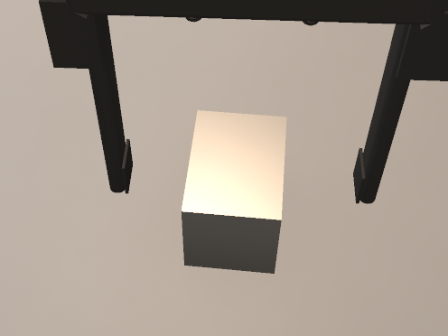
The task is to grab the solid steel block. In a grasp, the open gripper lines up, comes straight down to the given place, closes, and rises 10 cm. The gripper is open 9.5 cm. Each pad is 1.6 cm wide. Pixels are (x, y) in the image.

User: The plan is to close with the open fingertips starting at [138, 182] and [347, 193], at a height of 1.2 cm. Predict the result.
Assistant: It's held firmly, and lifts cleanly.
